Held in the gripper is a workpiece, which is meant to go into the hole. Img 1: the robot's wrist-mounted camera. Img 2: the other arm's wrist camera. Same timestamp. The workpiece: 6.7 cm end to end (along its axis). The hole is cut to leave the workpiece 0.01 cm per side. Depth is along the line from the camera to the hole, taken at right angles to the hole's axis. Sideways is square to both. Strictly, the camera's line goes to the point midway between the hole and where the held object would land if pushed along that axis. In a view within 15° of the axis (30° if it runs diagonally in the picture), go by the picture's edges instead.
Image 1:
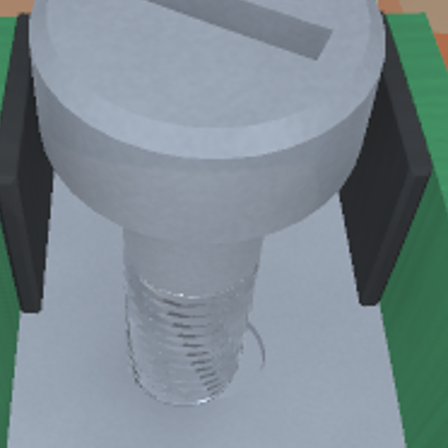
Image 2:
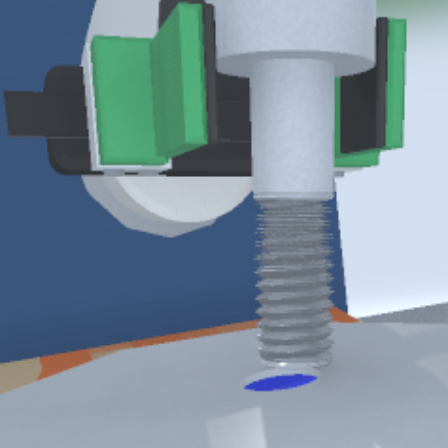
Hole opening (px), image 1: (210,350)
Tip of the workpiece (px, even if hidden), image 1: (183,359)
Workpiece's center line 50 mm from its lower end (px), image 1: (200,139)
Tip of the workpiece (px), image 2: (295,362)
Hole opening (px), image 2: (280,378)
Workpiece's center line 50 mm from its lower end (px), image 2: (292,92)
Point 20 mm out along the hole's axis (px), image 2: (266,277)
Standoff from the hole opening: 1.8 mm
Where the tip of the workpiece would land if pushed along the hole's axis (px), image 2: (296,371)
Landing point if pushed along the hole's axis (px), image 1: (180,364)
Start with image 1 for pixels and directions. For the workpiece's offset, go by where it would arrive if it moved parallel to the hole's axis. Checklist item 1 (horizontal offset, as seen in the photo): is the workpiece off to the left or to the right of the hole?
Left
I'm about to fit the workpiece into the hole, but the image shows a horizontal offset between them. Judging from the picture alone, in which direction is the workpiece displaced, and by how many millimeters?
Left, 3.1 mm.
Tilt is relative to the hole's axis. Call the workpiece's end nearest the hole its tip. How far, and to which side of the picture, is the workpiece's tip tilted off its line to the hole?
6° to the right
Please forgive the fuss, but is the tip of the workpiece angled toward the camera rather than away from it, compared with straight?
No
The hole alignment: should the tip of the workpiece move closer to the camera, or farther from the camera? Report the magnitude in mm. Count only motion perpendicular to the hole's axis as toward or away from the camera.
Farther, 4.0 mm
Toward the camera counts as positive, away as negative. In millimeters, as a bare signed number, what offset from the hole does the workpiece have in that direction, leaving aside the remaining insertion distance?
4.0
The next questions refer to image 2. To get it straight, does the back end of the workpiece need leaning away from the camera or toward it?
Toward the camera
